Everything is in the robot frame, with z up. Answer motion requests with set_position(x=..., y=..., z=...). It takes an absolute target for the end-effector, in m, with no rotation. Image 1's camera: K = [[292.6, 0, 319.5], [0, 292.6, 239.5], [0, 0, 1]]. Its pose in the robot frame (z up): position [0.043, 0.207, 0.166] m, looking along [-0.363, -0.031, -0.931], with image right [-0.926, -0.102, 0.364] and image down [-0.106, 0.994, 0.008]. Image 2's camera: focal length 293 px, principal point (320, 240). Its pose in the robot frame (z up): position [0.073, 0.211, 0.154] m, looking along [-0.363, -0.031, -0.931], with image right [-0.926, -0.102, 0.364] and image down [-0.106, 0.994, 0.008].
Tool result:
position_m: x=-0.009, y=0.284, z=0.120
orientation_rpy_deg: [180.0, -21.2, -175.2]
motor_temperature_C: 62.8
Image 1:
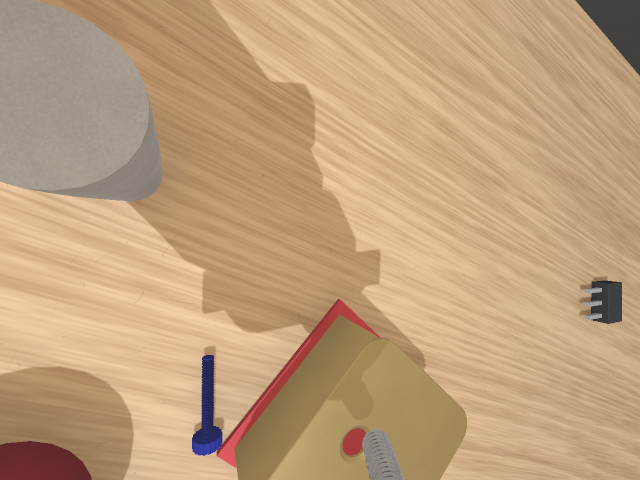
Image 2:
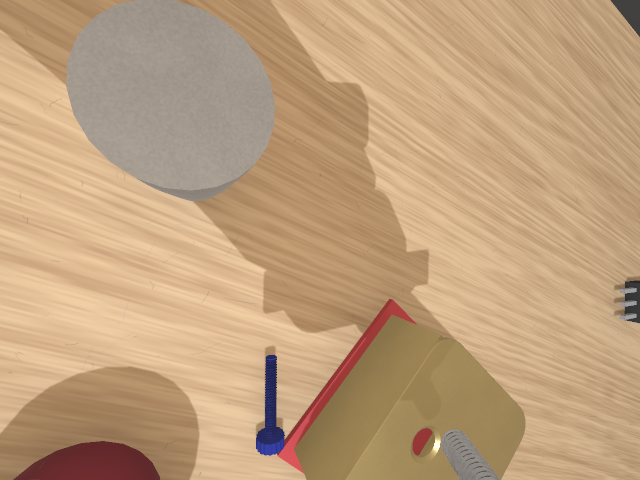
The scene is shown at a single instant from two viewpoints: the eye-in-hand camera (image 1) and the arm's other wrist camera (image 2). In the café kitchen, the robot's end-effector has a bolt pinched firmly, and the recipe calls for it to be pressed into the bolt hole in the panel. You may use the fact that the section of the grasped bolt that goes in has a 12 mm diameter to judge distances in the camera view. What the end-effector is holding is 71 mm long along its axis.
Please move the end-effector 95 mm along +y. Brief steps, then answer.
Now at x=-0.009, y=0.284, z=0.120
Move by x=0.000, y=0.095, z=0.000
x: -0.009 + 0.000 = -0.009
y: 0.284 + 0.095 = 0.379
z: 0.120 + 0.000 = 0.120
So: set_position(x=-0.009, y=0.379, z=0.120)
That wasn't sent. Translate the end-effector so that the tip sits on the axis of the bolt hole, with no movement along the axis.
set_position(x=-0.010, y=0.296, z=0.120)
